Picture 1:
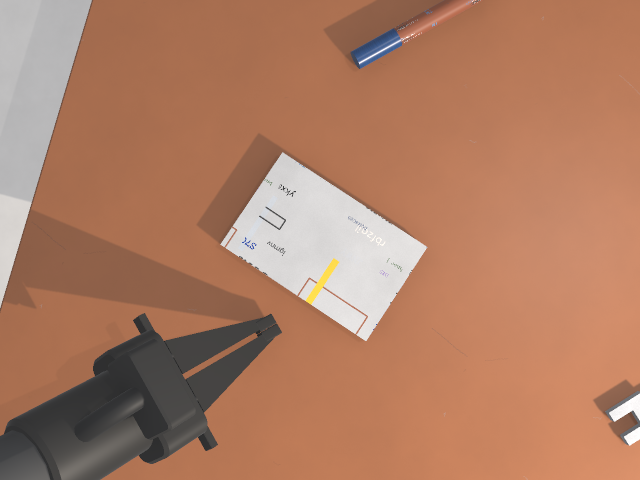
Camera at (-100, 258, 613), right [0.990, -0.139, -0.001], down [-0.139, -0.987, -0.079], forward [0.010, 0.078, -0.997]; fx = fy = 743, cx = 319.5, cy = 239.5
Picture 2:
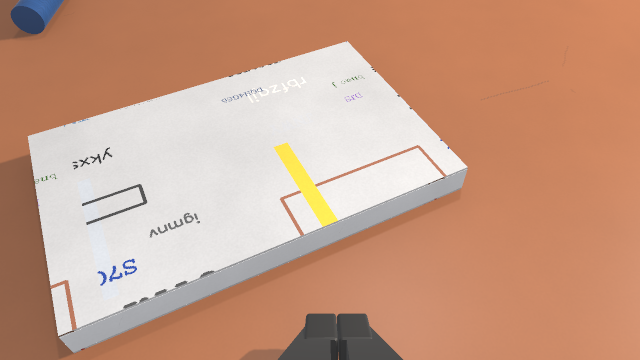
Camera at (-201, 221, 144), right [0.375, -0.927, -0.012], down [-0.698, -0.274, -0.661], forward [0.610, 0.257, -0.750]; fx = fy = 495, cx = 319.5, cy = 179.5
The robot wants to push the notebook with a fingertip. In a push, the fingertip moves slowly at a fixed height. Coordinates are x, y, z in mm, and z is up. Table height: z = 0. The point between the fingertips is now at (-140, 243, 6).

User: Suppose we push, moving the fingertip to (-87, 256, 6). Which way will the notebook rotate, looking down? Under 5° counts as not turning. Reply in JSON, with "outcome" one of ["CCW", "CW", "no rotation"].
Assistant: {"outcome": "CCW"}
